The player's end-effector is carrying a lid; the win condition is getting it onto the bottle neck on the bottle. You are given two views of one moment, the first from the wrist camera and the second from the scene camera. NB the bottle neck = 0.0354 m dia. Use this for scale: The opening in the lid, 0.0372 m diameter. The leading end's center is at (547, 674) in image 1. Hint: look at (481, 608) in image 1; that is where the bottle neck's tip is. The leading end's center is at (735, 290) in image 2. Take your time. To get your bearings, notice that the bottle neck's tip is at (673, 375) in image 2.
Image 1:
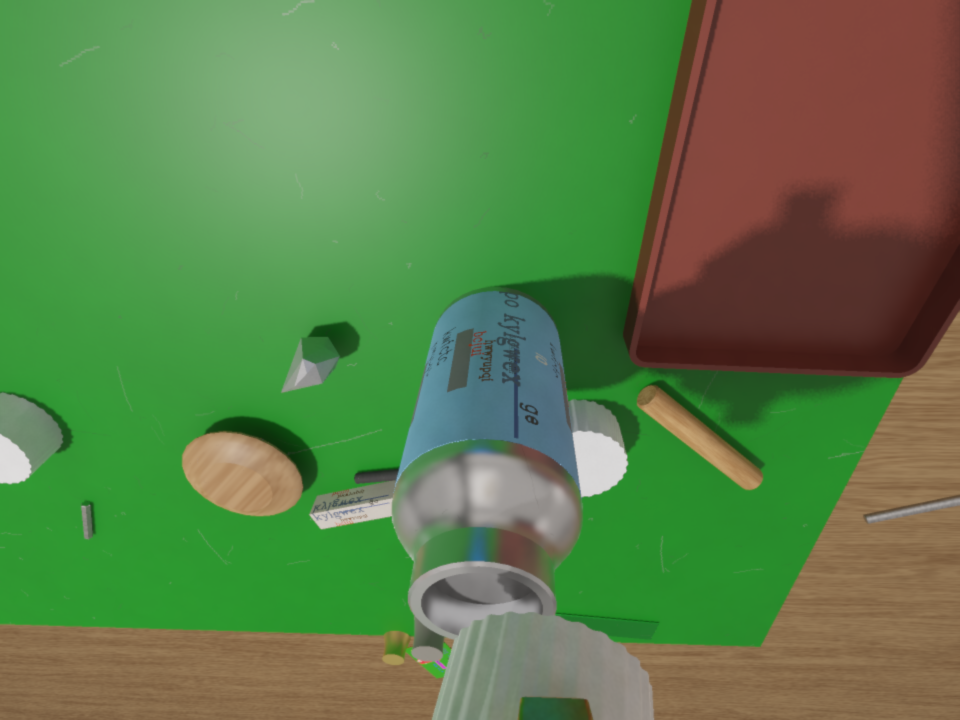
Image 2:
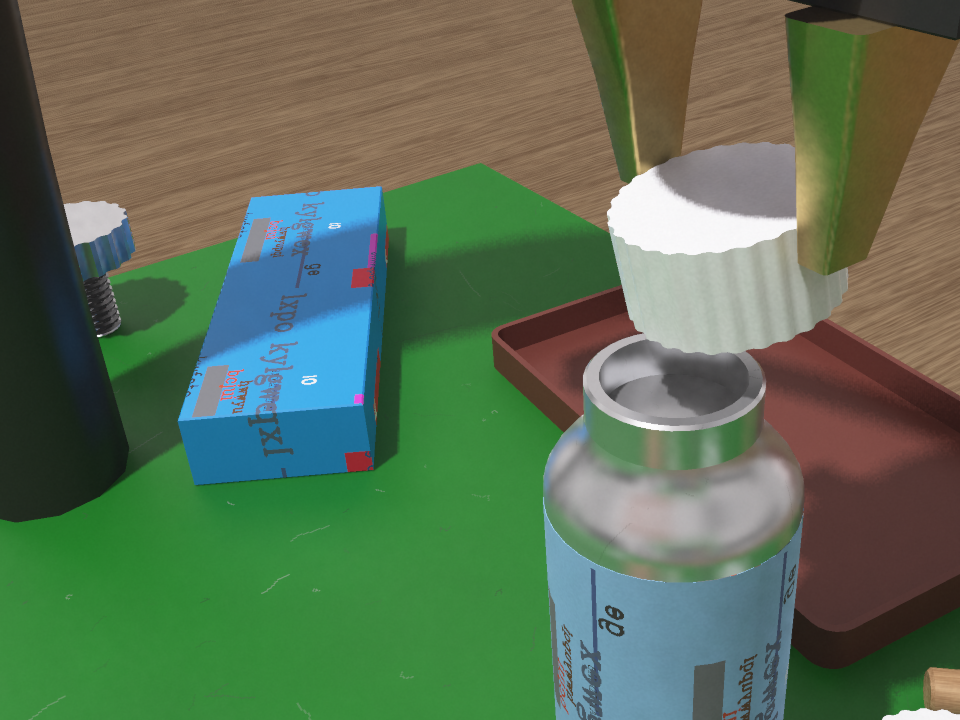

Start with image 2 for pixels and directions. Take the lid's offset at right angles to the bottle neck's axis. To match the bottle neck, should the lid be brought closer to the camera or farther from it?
Closer
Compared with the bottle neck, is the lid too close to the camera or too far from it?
Too far
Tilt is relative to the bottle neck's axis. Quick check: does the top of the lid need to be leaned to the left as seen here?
No.
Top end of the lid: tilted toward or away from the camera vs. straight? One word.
toward
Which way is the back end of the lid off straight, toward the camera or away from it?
Toward the camera, by 4°.
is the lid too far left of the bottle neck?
no
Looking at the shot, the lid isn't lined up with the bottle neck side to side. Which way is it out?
Right
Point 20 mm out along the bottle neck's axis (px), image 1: (476, 704)
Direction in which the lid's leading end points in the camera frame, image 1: [0.23, -0.50, 0.84]
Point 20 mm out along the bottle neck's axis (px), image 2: (675, 285)
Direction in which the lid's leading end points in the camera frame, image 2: [0.26, 0.80, 0.53]
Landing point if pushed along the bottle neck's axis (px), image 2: (732, 351)
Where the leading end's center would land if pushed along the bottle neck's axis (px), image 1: (544, 611)
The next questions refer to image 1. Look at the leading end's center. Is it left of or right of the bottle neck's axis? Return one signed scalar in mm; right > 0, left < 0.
+14.8
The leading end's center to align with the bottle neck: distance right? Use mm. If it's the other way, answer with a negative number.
-14.8
